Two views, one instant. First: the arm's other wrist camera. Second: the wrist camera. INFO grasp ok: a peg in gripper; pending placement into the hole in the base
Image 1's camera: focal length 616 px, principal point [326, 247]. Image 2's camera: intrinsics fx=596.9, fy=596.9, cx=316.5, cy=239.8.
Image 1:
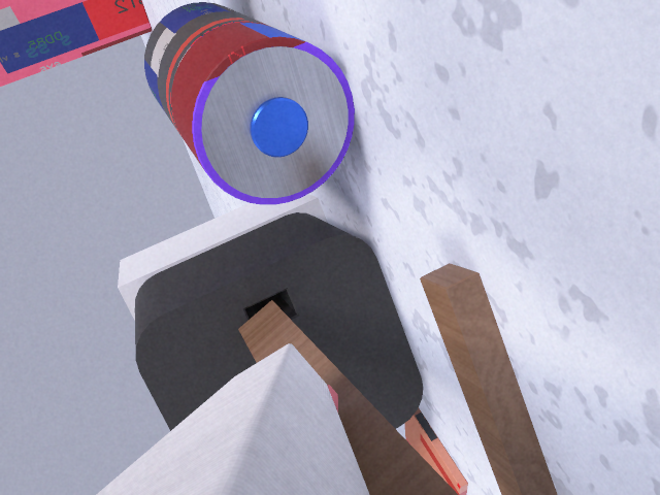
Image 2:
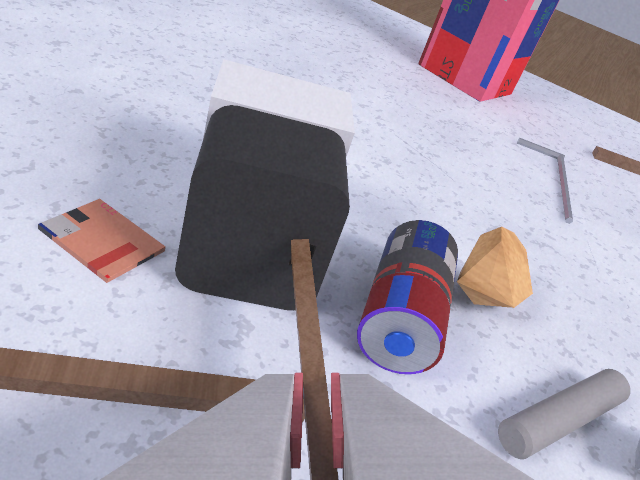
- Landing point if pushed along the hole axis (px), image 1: [263, 323]
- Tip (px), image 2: [299, 249]
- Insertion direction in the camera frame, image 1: [-0.30, -0.19, 0.94]
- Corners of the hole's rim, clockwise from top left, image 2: [296, 242], [315, 246], [307, 268], [289, 264]
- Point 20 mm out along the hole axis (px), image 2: [300, 302]
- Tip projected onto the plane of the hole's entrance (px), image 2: [300, 248]
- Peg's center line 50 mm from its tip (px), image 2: [314, 390]

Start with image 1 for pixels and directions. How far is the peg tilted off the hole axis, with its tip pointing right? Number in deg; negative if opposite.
2

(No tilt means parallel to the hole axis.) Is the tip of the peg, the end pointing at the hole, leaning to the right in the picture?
Yes

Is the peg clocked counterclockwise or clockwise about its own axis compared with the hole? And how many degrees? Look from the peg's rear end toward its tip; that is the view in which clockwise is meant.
Counterclockwise, 16°

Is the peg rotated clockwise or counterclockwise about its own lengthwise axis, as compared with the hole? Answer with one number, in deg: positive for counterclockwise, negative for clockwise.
16
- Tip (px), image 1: [263, 324]
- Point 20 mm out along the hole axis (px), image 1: [298, 348]

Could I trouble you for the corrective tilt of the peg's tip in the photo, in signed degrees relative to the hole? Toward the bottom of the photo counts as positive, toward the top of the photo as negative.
-5°
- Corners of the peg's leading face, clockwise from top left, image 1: [238, 328], [271, 299], [288, 319], [255, 348]
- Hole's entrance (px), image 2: [302, 255]

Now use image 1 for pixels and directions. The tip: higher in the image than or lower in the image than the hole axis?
Lower

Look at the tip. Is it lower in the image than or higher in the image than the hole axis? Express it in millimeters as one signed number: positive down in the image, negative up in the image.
2.0
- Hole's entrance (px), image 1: [271, 312]

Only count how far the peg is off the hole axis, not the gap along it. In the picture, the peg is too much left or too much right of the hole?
Too much left

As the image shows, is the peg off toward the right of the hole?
No

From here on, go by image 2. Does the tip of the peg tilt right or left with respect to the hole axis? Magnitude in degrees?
Left, 5°

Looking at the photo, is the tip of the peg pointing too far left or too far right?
It's pointing too far left.
